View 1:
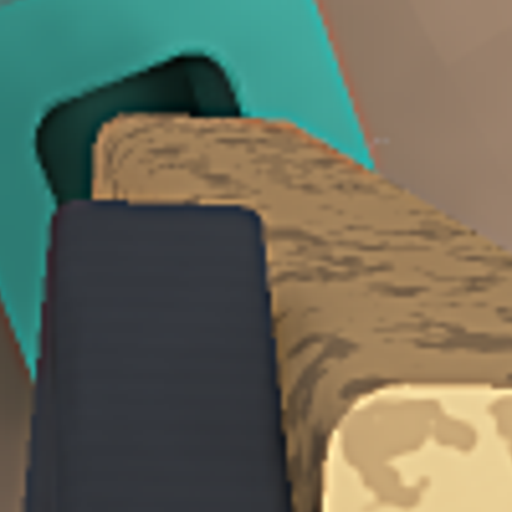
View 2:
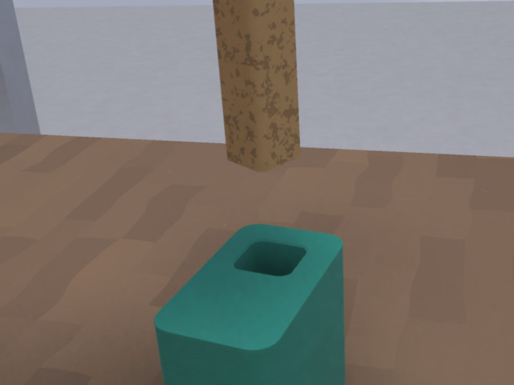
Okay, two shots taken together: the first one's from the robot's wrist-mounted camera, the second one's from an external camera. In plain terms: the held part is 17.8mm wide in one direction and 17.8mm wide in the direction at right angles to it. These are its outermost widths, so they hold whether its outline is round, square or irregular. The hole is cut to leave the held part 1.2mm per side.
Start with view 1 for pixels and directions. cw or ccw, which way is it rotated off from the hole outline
cw

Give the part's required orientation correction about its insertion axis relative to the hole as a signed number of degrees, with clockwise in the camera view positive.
-24°

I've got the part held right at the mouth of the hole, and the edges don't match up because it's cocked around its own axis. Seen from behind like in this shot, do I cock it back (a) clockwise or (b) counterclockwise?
b
